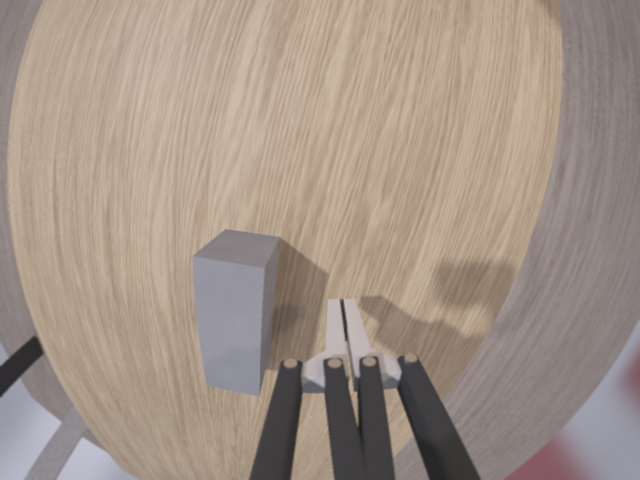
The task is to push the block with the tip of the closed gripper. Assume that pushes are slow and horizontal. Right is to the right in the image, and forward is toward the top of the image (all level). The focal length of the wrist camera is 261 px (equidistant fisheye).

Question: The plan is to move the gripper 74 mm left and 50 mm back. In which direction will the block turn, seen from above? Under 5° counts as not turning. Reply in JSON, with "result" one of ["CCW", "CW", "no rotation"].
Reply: {"result": "CW"}
